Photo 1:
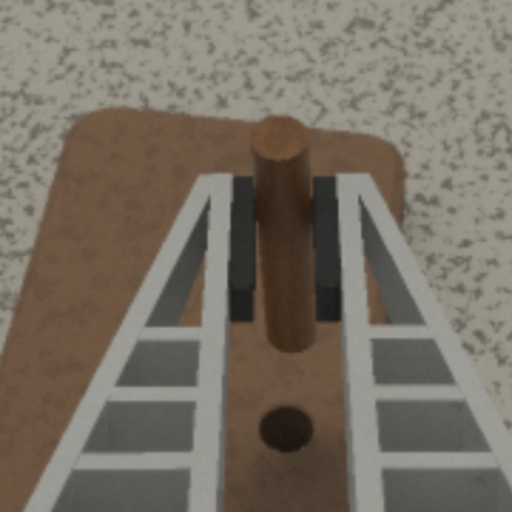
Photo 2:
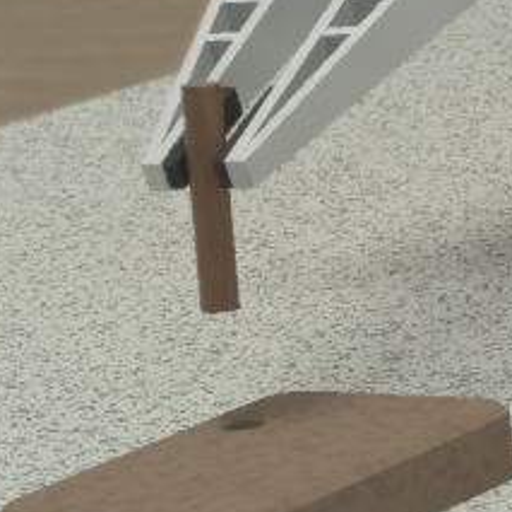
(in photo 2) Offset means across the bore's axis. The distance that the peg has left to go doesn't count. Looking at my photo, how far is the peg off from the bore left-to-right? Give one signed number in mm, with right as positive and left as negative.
-1 mm
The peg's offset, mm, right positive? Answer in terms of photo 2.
-1 mm
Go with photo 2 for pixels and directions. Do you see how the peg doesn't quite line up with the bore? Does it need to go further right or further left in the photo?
It needs to go further right.
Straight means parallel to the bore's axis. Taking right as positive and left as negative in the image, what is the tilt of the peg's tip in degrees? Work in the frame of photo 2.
-3°
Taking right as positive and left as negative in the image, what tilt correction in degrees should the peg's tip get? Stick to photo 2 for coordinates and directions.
3°
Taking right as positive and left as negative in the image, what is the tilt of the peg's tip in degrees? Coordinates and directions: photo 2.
-3°
